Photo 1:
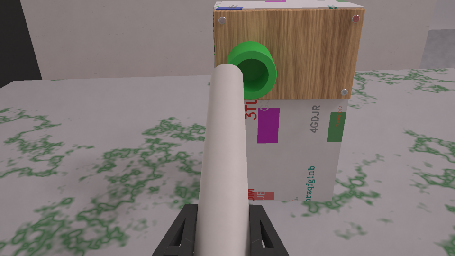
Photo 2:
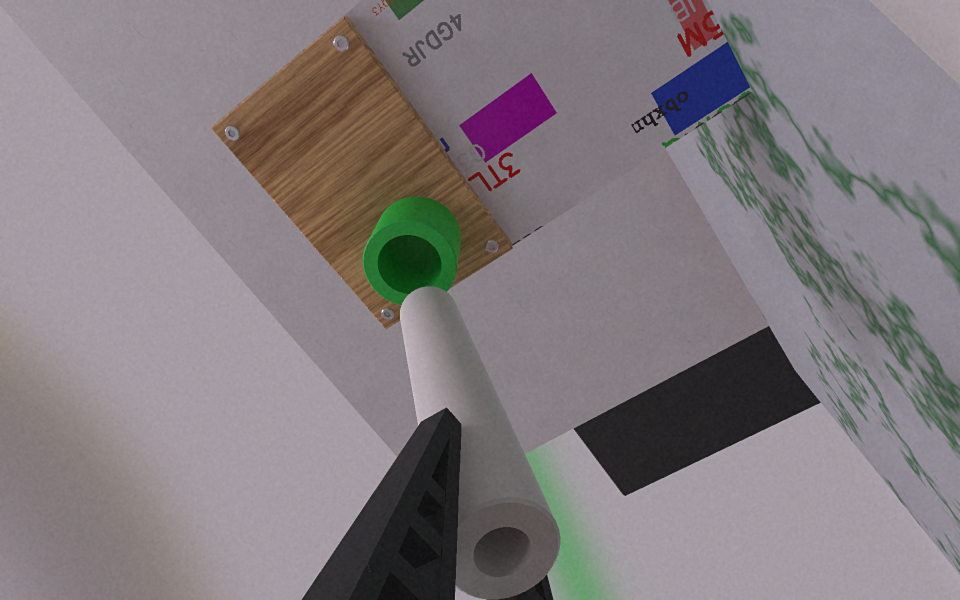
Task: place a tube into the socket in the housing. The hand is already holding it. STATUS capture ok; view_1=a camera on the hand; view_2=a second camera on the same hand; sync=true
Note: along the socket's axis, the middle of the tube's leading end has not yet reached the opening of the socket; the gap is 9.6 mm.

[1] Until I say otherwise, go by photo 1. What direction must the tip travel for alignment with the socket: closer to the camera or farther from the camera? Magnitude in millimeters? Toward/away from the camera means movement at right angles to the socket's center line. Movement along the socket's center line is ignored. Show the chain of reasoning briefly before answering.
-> Photo 1: tip at (226, 78), socket at (251, 75)
Photo 2: tip at (428, 314), socket at (409, 265)
Let g be the gap along the axis, d the offset away from photo 1's camera, and s the offset to the right in photo 1
s ≈ -14.3 mm
In photo 1 it looks -1.1 mm out along the axis: 0.3 g + 0.95 d + 0.12 s = -1.1
In photo 2 it looks 12.9 mm out along the axis: 0.41 g - 0.77 d - 0.49 s = 12.9
Solving: g = 9.8 mm, d = -2.4 mm
=> farther, 2.4 mm

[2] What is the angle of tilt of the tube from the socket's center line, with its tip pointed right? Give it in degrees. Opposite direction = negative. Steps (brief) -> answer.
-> Tip at (226, 78)
50 mm back along its center line: (225, 137)
If it were straight, that would be at (224, 113)
The difference has a component of 0.9 px left
At about 2.26 px/mm, that's 0.9 / 2.26 = 0.4 mm
Its back end leans asin(0.4 / 50) = 0° that way
=> 0

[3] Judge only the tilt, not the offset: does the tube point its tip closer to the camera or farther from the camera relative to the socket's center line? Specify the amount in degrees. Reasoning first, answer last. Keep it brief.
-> Tip at (226, 78)
50 mm back along its center line: (225, 137)
If it were straight, that would be at (224, 113)
The difference has a component of 25.5 px farther from the camera
At about 2.03 px/mm, that's 25.5 / 2.03 = 12.6 mm
Its back end leans asin(12.6 / 50) = 15° that way, so its tip points closer to the camera
=> closer, 15°

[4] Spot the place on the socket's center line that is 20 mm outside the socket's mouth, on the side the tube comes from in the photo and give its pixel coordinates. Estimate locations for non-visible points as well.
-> (252, 87)

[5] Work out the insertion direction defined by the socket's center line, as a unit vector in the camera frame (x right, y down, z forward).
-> [0.03, -0.44, 0.90]

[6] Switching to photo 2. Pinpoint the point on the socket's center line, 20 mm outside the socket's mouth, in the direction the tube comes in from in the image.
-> (400, 291)

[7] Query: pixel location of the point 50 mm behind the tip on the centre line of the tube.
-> (449, 379)

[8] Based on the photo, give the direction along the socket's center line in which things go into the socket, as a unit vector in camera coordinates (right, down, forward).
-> [0.03, -0.44, 0.90]

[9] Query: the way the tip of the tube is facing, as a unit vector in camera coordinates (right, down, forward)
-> [-0.18, -0.30, 0.94]

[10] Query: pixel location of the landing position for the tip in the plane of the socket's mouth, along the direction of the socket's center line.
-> (431, 300)

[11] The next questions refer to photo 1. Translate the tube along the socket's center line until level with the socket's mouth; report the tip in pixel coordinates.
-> (227, 73)

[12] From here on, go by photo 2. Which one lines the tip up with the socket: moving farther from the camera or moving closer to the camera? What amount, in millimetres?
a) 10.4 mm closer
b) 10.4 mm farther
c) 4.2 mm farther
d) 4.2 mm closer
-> a

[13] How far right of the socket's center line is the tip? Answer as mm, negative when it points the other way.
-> +10.0

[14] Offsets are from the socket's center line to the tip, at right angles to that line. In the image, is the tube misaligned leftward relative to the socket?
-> No
